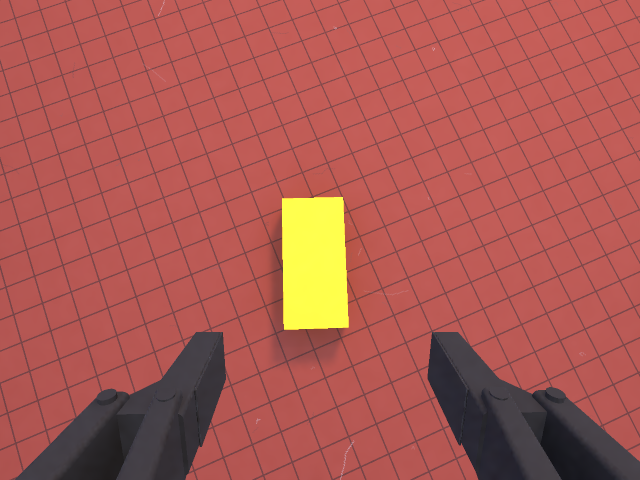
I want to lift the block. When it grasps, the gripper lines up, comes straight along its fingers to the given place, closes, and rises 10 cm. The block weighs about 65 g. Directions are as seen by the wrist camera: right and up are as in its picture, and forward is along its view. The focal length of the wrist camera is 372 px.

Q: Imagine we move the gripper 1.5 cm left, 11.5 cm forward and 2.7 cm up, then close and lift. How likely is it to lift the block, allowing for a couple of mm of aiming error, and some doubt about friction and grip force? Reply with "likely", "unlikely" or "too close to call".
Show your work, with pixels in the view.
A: Open fingertips: (245, 262) and (357, 262)
Their height above the table: 1.2 cm
Way in: clear.
The fingers overlap it by 1.5 cm from their tips.
Width at the pads: 4.0 cm
Once gripped, the pads press on it head-on.
Weight: about 65 g
Center of mass: (314, 262)
The pads can hold that.
Answer: likely
